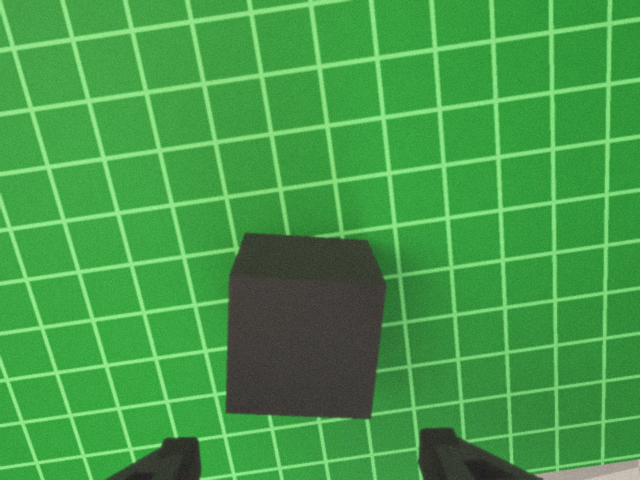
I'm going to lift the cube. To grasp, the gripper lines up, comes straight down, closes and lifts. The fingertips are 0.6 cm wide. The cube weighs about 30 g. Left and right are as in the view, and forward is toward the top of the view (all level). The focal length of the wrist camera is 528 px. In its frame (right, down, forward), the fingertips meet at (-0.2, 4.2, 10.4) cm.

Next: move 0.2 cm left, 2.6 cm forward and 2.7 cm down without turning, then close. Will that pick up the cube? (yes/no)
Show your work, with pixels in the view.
Open fingertips: (205, 280) and (390, 275)
Their height above the table: 1.8 cm
Way in: clear.
The fingers overlap it by 1.4 cm from their tips.
Width at the pads: 3.2 cm
Once gripped, the pads press on it head-on.
Weight: about 30 g
Center of mass: (303, 318), 1.1 cm horizontally from the middle of where it's gripped
The pads can hold that.
Answer: yes

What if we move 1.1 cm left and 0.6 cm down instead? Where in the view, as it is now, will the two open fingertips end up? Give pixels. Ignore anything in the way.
(151, 436) and (359, 428)

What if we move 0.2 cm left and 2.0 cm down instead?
(208, 397) and (392, 391)
